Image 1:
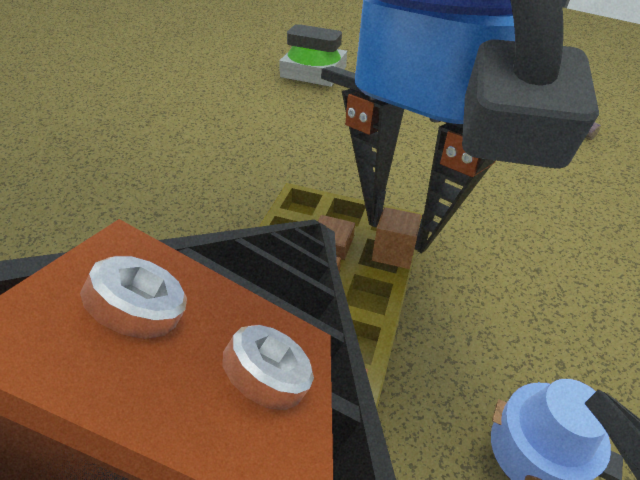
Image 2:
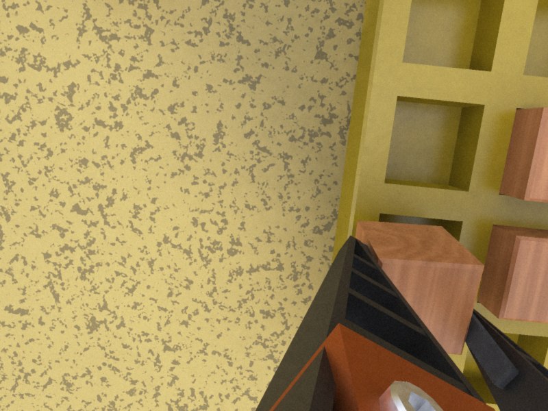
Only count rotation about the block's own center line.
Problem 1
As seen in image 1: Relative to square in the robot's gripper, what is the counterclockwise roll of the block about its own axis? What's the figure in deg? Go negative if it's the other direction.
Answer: 28
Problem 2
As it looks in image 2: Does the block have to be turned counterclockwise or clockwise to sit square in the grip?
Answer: clockwise
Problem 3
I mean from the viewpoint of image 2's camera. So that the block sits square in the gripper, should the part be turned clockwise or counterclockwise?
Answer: clockwise
